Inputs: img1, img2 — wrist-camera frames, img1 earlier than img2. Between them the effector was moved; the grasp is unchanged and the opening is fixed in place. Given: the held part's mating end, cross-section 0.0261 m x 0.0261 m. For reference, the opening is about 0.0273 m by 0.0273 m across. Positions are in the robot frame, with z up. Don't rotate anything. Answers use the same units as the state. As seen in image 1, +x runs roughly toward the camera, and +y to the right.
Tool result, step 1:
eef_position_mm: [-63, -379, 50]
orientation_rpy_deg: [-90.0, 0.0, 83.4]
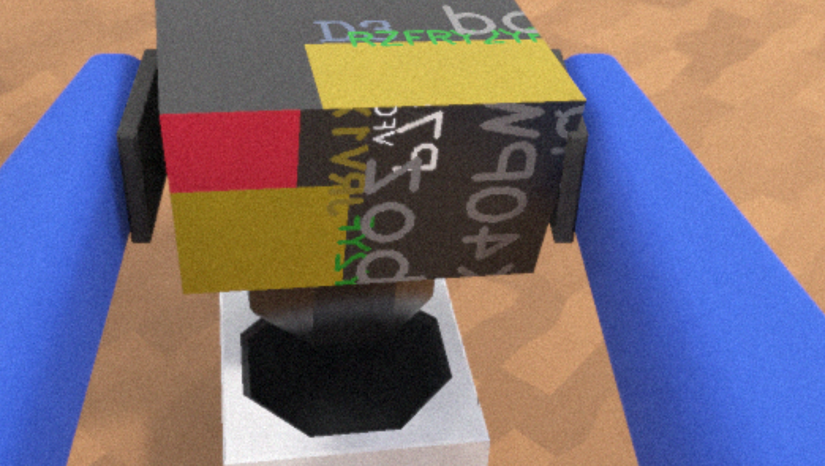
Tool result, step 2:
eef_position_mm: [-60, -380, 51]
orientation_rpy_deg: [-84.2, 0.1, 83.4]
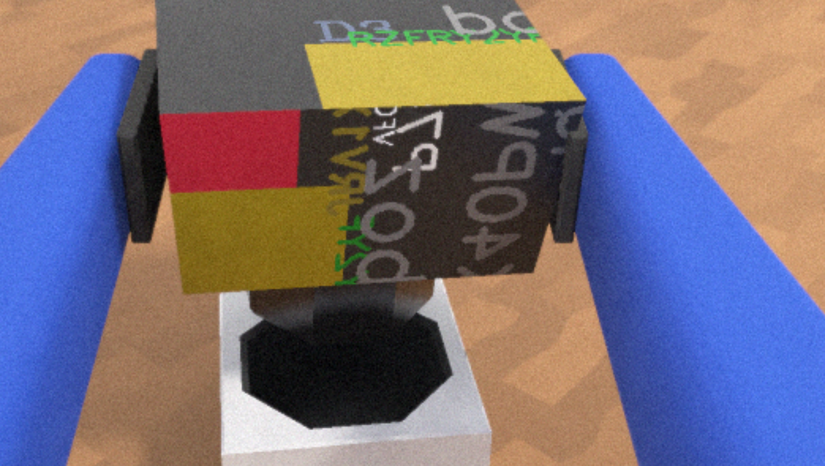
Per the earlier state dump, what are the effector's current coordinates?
[-60, -380, 51]
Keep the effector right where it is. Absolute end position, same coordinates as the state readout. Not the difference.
[-60, -380, 51]
